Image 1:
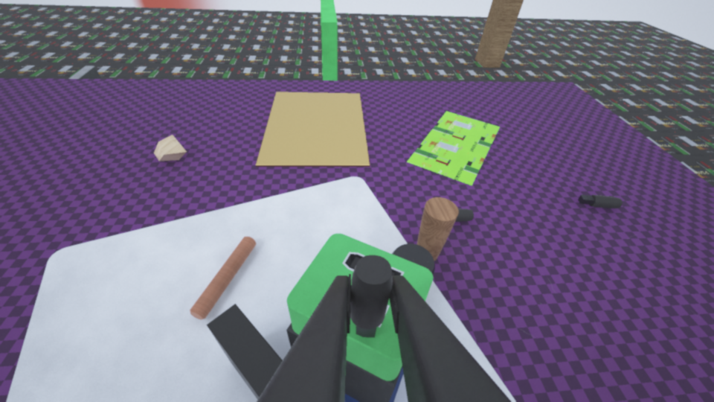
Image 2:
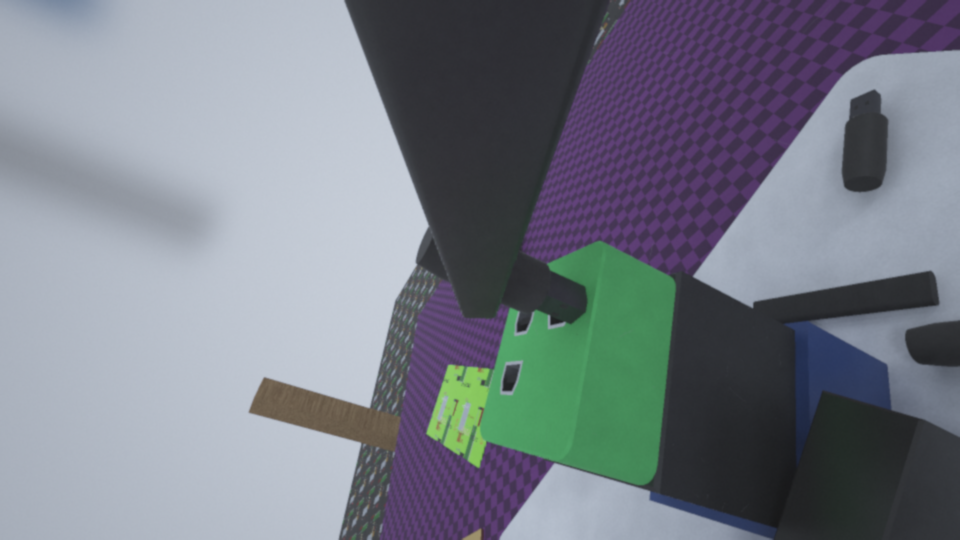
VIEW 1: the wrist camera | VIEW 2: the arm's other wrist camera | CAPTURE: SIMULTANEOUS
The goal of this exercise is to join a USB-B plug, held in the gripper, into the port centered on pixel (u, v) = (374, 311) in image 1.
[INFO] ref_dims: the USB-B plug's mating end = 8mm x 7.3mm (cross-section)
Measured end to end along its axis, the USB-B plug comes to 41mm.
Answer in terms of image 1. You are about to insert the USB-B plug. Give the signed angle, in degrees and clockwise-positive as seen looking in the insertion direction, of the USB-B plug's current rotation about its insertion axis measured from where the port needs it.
-26°
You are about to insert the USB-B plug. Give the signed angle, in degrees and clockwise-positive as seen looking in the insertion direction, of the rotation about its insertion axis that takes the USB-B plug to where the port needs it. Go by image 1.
+26°
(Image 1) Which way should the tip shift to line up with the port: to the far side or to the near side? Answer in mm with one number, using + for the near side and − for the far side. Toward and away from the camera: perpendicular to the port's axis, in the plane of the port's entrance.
-7
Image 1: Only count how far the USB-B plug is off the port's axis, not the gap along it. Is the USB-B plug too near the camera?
Yes
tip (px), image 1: [365, 327]
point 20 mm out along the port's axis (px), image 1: [378, 285]
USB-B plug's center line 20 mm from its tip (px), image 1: [368, 302]
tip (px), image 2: [577, 307]
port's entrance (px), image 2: [559, 310]
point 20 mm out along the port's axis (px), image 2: [493, 281]
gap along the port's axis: 0 mm
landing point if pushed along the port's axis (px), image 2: [577, 307]
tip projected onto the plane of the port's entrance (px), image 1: [365, 327]
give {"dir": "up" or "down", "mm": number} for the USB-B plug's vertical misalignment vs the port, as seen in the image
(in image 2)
{"dir": "up", "mm": 3}
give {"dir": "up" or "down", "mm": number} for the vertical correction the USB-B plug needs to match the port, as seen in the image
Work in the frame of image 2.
{"dir": "down", "mm": 3}
